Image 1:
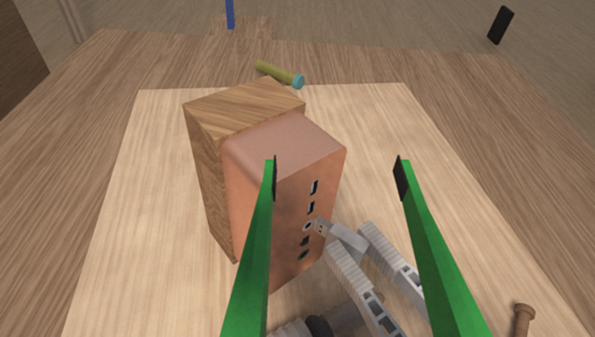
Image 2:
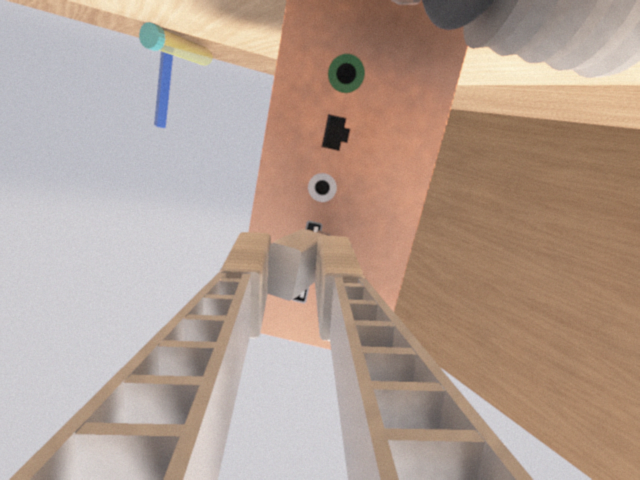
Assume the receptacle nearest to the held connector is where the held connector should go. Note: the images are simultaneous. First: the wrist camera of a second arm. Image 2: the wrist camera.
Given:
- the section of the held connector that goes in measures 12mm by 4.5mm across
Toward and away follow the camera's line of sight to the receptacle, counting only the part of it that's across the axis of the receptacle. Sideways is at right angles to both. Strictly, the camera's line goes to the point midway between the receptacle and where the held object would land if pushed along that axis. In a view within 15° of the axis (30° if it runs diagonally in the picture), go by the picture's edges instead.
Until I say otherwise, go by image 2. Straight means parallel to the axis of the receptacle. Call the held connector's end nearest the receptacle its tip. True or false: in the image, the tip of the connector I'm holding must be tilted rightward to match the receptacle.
False
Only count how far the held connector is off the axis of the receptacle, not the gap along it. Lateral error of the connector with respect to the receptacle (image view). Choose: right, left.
Right
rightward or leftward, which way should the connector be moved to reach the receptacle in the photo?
leftward
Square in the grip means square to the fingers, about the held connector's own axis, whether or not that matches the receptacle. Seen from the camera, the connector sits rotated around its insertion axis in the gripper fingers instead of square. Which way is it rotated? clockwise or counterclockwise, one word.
clockwise
